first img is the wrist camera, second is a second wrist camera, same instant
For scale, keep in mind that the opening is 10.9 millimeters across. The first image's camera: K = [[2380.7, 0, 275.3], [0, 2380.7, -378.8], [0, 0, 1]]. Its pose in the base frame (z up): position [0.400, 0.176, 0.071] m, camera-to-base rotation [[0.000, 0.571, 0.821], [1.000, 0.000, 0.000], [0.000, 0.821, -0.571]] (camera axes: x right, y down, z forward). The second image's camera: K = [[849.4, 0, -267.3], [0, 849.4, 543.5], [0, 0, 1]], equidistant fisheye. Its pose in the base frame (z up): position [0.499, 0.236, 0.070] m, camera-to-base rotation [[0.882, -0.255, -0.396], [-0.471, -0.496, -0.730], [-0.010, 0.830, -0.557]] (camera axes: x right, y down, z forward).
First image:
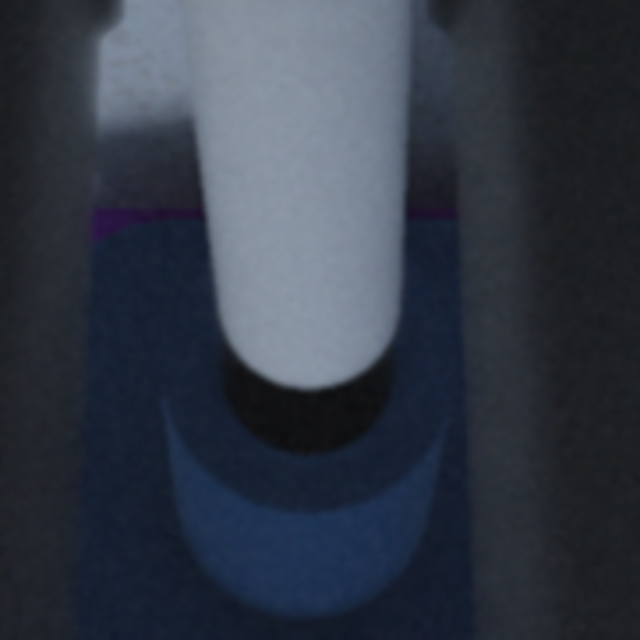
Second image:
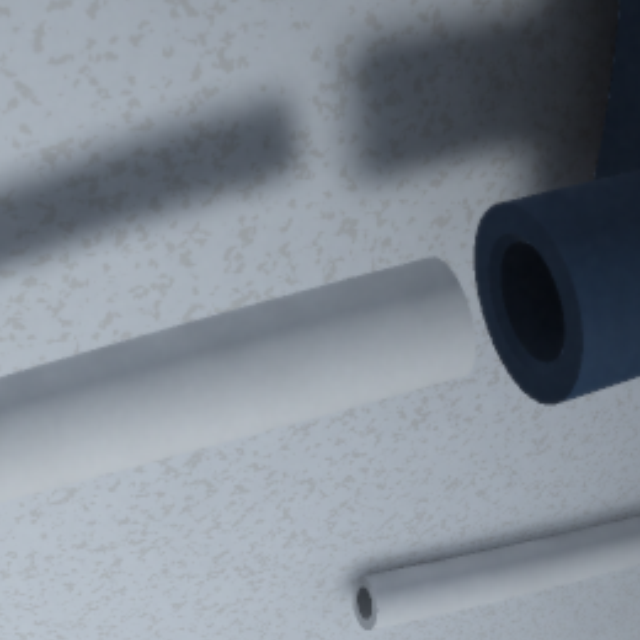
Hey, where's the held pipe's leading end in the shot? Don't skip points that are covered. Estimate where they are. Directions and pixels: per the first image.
[309, 297]

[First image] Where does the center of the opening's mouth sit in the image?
[307, 361]

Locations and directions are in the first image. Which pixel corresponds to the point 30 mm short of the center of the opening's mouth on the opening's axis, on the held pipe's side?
[314, 174]

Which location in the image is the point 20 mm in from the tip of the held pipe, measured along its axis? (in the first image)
[303, 152]

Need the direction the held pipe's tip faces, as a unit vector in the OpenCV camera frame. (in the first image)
[0.03, 0.60, 0.80]

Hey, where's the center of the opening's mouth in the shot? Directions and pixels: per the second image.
[525, 304]

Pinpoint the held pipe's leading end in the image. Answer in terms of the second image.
[447, 316]

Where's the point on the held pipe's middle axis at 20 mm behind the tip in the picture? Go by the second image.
[250, 370]

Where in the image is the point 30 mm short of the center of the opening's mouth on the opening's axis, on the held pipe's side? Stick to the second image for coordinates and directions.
[243, 385]

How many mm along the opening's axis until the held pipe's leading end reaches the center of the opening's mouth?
9 mm

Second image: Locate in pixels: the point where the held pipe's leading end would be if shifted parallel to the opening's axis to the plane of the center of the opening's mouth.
[519, 296]

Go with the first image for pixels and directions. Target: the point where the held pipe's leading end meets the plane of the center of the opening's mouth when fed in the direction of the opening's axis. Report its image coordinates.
[307, 344]

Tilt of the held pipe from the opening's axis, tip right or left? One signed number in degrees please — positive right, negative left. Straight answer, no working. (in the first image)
2

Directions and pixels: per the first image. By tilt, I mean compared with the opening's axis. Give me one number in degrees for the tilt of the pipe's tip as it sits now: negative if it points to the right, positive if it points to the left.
-2°

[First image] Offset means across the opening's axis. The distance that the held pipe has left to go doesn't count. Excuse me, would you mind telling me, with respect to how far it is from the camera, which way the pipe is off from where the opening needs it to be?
Too far from the camera

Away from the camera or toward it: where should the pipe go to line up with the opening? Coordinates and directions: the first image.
Toward it

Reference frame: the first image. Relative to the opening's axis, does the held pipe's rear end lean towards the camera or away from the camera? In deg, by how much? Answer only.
2 degrees away
